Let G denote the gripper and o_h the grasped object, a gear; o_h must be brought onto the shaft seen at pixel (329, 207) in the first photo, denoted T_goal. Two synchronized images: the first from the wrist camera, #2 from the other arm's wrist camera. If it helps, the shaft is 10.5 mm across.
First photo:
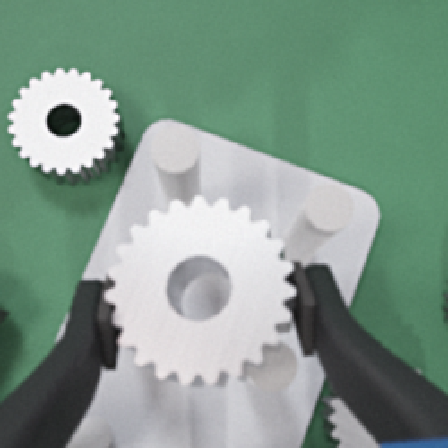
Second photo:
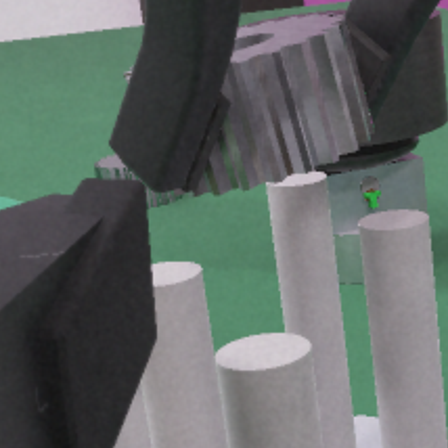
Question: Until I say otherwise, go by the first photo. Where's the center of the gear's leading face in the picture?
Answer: (211,303)
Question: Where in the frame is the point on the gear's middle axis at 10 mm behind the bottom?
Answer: (204,294)
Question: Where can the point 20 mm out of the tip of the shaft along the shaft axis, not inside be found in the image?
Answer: (349,182)
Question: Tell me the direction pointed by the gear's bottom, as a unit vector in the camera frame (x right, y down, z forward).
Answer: [0.11, 0.26, 0.96]
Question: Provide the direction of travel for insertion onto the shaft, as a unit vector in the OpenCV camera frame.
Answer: [-0.02, 0.18, 0.98]
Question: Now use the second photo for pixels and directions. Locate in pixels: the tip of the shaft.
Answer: (296,178)
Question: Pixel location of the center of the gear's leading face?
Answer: (267,156)
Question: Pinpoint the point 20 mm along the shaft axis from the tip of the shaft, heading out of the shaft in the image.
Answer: (282,62)
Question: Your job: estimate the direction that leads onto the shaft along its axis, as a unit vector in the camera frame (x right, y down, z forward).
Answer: [0.08, 0.94, 0.33]
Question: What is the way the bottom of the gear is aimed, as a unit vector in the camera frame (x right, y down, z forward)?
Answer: [0.22, 0.90, 0.37]
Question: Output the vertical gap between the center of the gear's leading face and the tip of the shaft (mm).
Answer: 12 mm
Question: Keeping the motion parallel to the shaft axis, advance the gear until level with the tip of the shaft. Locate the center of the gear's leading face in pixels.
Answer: (277,233)
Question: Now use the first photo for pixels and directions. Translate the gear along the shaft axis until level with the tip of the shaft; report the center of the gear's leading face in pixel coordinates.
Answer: (211,307)
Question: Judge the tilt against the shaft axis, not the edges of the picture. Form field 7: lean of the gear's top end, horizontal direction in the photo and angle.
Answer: Left, 7°
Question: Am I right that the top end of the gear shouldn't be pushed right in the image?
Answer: No
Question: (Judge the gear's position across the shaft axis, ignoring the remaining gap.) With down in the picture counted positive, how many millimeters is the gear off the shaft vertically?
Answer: 22 mm
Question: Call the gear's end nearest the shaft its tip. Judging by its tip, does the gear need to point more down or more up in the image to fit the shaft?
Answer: up
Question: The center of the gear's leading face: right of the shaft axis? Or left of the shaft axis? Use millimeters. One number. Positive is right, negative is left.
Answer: -25
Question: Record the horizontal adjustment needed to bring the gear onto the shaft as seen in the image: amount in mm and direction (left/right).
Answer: 25 mm right
